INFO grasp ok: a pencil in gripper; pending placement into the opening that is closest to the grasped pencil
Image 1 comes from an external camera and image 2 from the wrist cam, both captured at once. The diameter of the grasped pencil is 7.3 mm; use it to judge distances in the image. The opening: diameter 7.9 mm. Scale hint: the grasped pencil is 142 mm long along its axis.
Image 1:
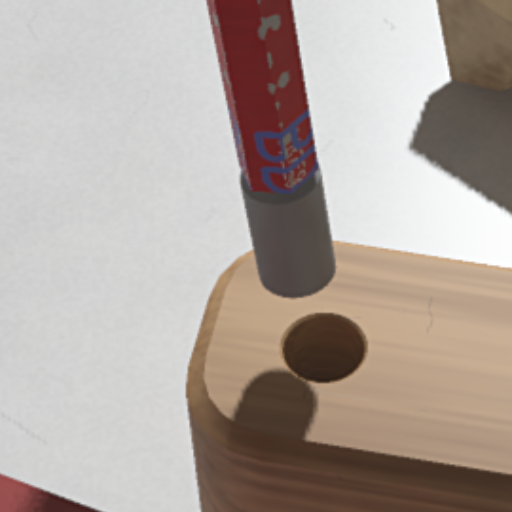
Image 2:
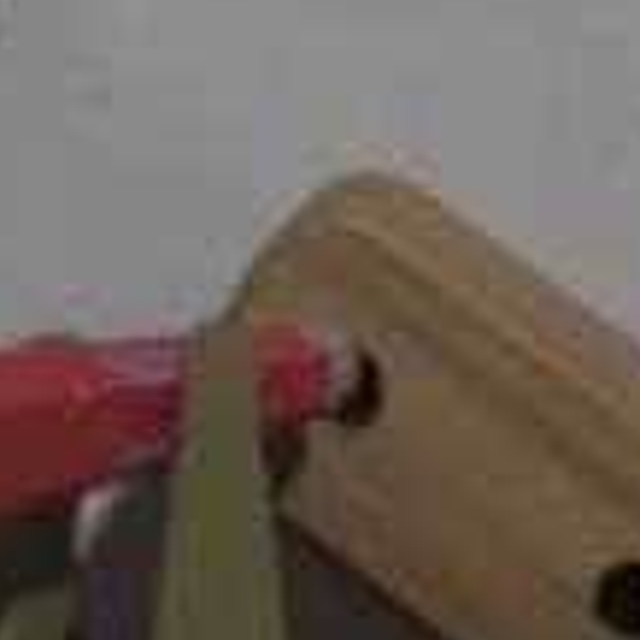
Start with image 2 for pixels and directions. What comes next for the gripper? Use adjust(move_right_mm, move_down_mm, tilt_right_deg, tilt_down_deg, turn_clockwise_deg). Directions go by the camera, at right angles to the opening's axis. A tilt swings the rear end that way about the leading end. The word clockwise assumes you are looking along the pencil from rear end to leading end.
adjust(1.2, 2.9, 3, 6, 0)
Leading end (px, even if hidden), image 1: [298, 276]
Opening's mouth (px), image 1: [323, 347]
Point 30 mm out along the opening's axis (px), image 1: [315, 136]
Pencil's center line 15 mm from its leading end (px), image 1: [277, 160]
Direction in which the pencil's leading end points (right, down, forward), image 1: [0.09, 0.60, 0.79]
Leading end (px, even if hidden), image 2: [318, 369]
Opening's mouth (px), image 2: [338, 391]
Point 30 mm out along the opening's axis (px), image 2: [310, 452]
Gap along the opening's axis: 8 mm
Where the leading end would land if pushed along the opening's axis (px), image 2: [325, 356]
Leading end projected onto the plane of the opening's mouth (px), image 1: [301, 329]
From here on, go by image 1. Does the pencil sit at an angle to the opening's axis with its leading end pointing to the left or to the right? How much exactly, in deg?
5° right
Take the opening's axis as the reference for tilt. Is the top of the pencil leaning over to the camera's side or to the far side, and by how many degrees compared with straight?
To the far side, 5 degrees.
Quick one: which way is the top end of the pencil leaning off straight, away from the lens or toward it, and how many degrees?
Away from the lens, 5°
